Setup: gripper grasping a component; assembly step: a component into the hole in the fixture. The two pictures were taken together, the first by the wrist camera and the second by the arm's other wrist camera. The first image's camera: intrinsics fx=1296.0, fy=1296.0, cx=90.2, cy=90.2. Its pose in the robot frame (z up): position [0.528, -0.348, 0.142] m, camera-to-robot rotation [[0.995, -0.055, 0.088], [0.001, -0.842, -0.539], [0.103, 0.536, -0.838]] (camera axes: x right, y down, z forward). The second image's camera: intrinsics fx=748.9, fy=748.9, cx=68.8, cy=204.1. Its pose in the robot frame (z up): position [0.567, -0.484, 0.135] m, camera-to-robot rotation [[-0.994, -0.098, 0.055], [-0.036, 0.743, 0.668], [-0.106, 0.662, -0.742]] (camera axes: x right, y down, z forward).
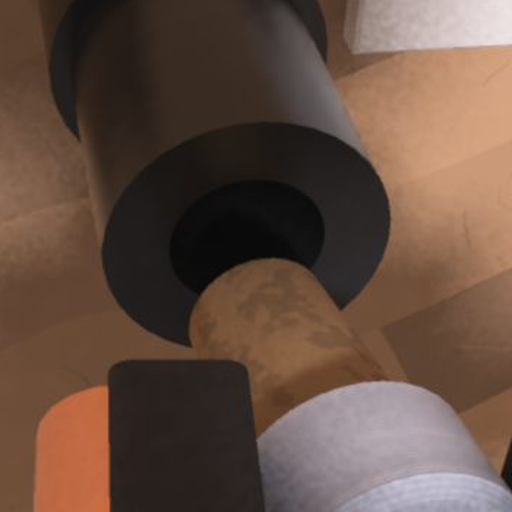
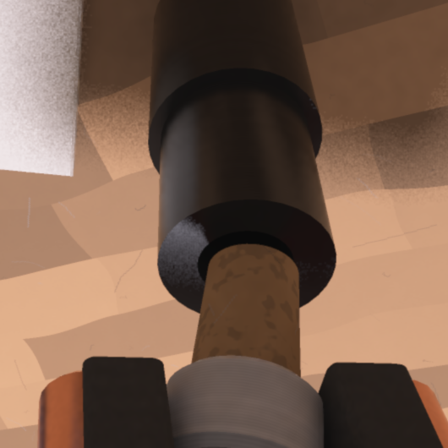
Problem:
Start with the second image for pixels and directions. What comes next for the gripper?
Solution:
Swing the component's tail end 7.9° right and 3.4° to the near side, pivoting on its tip. Move the component 0.0008 m left and 0.0034 m to the far side. Then guide it straight in.
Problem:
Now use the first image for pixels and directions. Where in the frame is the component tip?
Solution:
(257, 318)
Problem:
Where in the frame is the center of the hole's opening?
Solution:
(247, 243)
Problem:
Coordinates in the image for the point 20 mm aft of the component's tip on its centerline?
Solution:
(362, 507)
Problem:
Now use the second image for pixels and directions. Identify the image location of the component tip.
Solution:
(252, 273)
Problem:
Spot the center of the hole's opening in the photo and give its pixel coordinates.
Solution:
(245, 265)
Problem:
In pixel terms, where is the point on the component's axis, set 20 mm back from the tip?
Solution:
(241, 419)
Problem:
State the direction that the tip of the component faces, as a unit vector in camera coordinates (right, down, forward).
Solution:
[0.22, -0.71, 0.67]
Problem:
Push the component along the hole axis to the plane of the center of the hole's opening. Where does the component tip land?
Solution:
(249, 246)
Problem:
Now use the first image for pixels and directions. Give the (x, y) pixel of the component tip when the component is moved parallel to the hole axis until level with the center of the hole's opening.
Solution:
(244, 277)
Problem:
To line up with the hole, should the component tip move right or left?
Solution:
right
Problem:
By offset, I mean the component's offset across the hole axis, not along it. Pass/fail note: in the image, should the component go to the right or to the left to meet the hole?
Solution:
To the right
